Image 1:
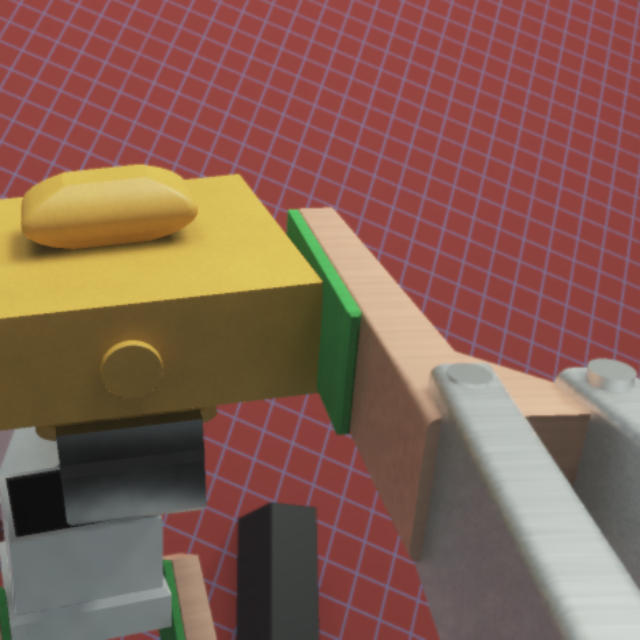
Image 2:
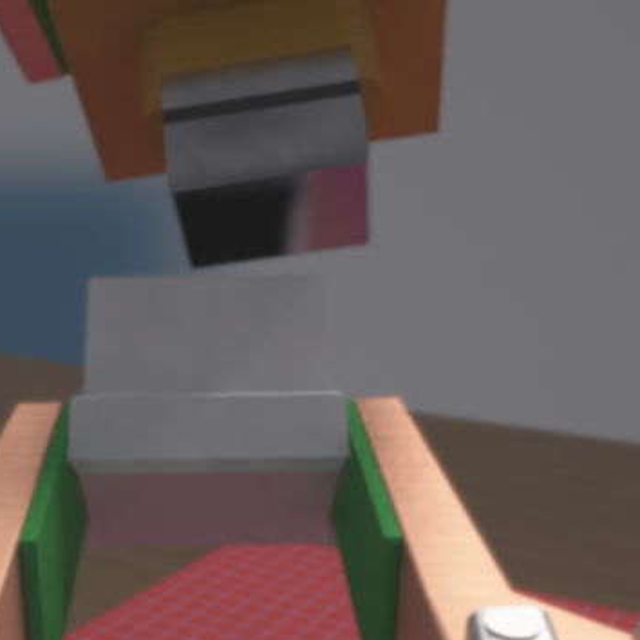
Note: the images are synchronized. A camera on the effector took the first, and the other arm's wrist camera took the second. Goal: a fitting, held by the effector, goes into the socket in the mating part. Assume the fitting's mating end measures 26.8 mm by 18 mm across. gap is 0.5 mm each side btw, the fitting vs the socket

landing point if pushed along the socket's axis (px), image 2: (276, 270)
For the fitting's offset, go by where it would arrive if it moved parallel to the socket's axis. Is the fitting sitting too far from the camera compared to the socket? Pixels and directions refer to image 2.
No
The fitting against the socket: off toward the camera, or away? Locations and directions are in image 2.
toward the camera
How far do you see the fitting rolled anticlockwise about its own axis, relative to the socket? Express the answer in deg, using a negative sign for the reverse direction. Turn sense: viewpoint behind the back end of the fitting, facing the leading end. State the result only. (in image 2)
-8
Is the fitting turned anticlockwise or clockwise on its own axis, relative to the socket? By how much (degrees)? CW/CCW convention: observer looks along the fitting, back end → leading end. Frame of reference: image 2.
clockwise, 8°
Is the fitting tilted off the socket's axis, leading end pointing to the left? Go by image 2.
no
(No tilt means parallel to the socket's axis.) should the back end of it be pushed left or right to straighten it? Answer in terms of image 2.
right
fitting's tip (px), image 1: (132, 489)
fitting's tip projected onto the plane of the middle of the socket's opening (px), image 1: (133, 523)
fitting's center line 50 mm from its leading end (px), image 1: (111, 260)
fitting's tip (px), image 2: (274, 219)
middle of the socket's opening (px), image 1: (76, 495)
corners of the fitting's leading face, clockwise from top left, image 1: (67, 470), (188, 456), (203, 509), (71, 525)
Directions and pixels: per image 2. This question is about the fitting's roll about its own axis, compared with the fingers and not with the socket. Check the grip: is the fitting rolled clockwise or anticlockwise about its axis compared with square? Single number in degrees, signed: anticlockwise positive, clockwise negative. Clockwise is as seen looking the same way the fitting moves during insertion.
5
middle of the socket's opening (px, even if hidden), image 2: (206, 322)
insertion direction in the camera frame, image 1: [0.03, 0.92, 0.39]
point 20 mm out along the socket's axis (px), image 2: (205, 212)
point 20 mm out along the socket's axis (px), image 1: (72, 416)
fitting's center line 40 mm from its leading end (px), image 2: (251, 13)
